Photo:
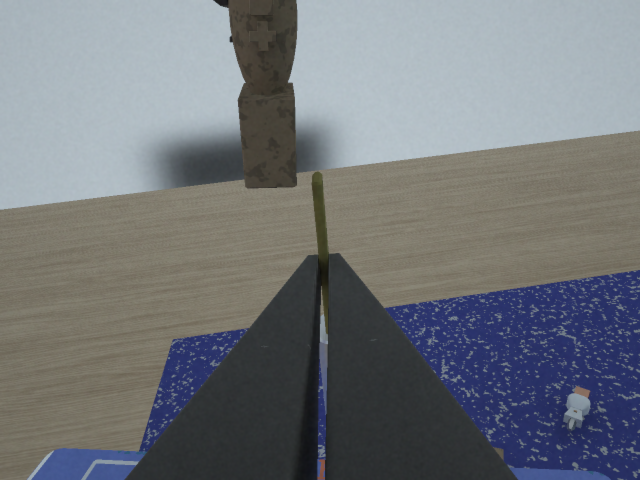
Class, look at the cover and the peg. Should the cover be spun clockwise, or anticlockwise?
clockwise
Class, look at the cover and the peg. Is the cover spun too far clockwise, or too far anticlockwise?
anticlockwise
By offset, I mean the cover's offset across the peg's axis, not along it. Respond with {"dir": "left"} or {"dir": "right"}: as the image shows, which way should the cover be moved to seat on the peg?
{"dir": "right"}
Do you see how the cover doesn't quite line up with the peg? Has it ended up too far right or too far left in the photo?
It's ended up too far left.
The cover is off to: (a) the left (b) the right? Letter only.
a
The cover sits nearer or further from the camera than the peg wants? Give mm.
Nearer, 4.4 mm.
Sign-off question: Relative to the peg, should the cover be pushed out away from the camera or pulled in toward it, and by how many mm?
Out away from the camera, 4.4 mm
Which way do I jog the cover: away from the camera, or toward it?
away
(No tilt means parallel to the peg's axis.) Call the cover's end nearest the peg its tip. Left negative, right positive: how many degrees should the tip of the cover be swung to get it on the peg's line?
4.7°
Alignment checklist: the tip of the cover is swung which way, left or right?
left
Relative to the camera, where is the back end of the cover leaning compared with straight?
Toward the camera
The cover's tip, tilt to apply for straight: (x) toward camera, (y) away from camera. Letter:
x
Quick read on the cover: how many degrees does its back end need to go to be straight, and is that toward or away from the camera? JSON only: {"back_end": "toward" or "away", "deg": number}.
{"back_end": "away", "deg": 4.6}
